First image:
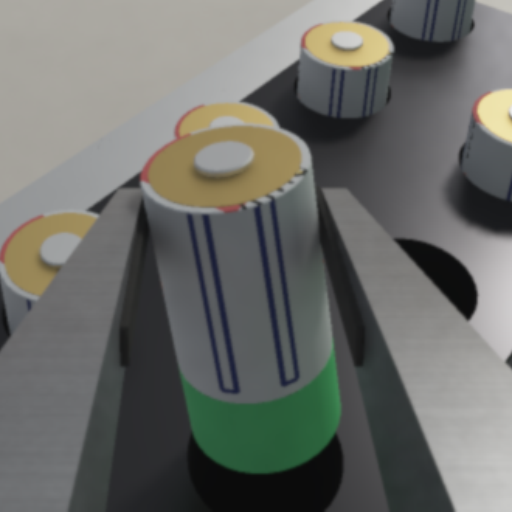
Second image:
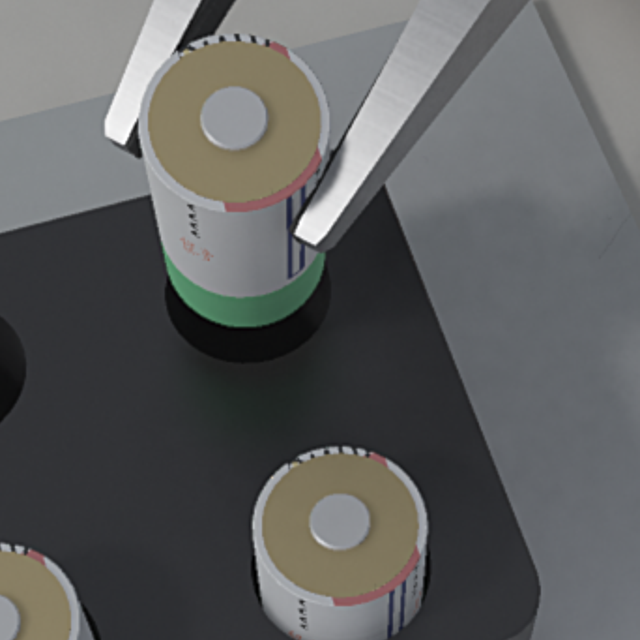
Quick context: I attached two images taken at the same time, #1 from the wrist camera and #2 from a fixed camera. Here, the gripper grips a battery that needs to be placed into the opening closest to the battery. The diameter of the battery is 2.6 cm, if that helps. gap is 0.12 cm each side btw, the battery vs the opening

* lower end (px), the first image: (265, 411)
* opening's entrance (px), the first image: (265, 454)
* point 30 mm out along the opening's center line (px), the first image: (271, 346)
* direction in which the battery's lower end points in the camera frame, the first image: [0.15, 0.91, 0.38]
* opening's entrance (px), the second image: (248, 291)
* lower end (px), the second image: (245, 251)
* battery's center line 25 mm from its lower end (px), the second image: (240, 192)
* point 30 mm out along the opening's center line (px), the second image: (236, 186)
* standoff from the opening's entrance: 12 mm
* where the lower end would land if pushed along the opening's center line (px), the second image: (249, 292)
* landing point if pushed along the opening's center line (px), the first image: (262, 454)
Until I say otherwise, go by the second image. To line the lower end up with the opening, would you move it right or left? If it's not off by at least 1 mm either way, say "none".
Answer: none
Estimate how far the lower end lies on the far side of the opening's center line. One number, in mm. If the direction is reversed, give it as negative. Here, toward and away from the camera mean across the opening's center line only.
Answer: 0
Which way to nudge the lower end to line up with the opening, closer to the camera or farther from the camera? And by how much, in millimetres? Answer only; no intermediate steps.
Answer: 0 mm
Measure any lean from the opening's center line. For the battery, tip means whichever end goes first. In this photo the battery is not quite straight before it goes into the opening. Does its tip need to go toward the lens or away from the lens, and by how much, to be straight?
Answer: Toward the lens, 13°
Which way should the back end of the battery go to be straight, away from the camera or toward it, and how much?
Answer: Away from the camera, 13 degrees.
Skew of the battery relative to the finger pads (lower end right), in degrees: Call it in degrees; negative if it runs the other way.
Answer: -9
